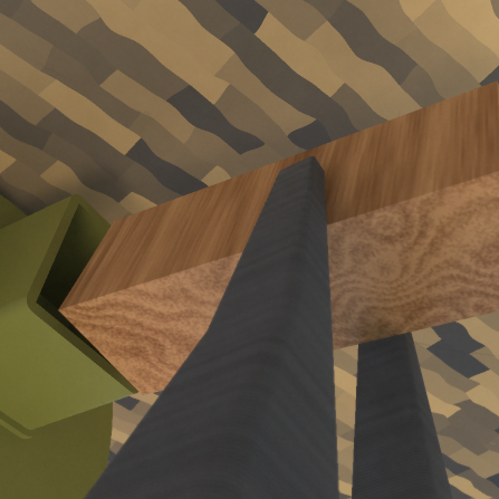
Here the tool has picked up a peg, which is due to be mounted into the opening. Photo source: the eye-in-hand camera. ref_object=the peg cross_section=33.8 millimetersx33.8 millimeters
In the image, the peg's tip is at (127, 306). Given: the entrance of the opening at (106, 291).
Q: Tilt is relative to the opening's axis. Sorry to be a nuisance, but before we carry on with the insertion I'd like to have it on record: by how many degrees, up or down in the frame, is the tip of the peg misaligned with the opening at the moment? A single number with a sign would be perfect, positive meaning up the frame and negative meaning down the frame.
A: +4°
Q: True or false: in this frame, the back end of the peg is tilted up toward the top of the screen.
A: False
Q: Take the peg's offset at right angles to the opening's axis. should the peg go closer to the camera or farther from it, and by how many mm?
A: farther from the camera, 4.9 mm
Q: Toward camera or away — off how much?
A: 4.9 mm toward the camera.
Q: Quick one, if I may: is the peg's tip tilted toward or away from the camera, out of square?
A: Away
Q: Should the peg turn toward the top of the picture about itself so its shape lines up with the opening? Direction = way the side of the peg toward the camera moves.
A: No
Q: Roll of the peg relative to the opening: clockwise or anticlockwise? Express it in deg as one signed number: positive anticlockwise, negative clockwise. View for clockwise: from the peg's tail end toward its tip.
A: -6
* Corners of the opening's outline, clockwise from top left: (79, 203), (160, 283), (133, 383), (35, 302)
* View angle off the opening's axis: 53°
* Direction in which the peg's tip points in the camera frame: [-0.88, 0.28, 0.39]
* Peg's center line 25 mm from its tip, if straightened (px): (203, 276)
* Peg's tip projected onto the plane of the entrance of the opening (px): (103, 315)
